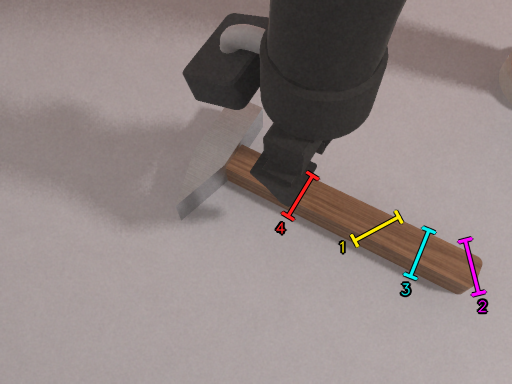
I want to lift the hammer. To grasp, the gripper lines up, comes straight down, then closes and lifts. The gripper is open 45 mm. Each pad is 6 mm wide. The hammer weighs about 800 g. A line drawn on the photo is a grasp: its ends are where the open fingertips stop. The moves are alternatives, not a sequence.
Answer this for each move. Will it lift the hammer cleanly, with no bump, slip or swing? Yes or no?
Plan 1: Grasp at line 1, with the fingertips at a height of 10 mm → No
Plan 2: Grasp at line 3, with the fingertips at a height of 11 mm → No
